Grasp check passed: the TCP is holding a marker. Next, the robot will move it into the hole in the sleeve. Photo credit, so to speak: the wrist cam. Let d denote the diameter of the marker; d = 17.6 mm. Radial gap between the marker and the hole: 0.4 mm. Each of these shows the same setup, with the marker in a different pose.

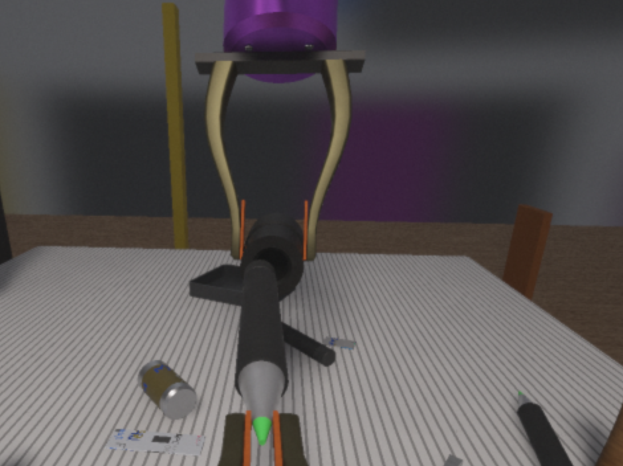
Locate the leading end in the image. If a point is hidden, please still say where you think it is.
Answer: (259, 274)
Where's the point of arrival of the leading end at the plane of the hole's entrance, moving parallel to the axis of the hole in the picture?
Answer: (259, 274)

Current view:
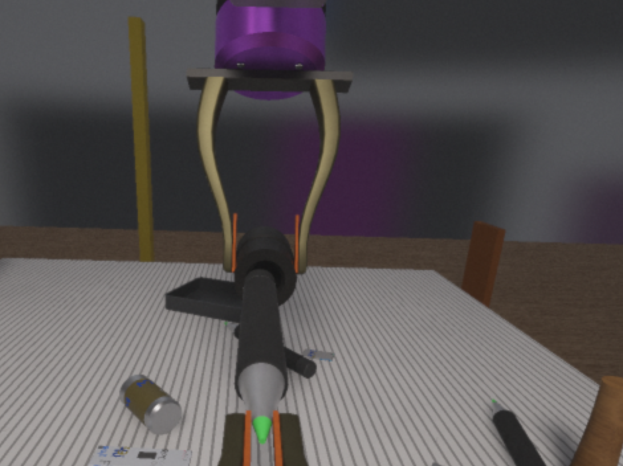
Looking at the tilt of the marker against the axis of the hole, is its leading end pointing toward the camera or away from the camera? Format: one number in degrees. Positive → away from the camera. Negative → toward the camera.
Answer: 0
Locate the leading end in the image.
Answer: (259, 283)
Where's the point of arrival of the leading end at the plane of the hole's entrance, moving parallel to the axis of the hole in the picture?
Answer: (259, 283)

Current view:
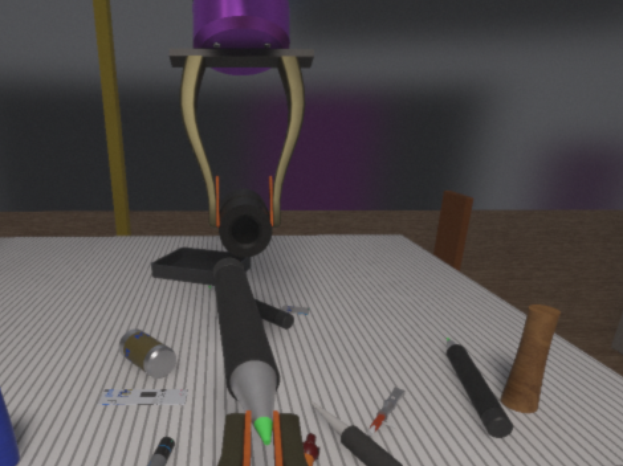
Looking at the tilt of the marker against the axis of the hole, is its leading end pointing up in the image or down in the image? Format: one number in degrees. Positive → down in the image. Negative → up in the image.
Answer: 0
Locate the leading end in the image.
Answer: (228, 272)
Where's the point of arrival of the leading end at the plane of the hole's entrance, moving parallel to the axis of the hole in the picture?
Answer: (228, 247)
